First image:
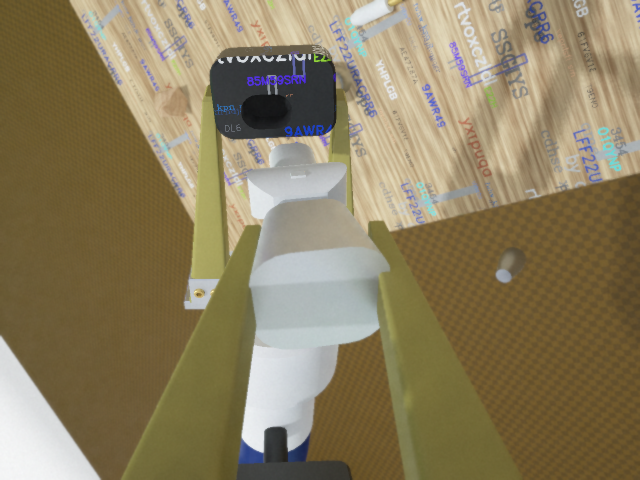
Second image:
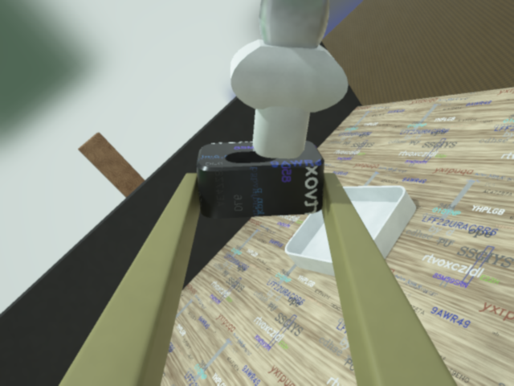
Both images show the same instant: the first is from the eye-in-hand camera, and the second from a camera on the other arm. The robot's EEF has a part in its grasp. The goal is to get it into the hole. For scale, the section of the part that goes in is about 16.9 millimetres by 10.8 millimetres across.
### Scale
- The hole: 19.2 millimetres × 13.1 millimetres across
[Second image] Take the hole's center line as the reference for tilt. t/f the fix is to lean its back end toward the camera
false
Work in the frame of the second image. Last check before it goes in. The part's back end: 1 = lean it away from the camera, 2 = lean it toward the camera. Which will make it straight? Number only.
1
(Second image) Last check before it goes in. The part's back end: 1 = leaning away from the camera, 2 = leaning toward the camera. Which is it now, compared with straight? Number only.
2
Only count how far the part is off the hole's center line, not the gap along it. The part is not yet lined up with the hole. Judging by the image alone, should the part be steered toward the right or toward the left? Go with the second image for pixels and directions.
Toward the left
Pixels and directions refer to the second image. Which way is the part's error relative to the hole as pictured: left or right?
Right
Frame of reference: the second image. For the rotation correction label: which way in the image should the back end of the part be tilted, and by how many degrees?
Left, 6°
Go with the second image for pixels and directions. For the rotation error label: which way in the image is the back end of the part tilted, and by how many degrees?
Right, 6°
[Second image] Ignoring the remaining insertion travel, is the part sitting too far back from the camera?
No.
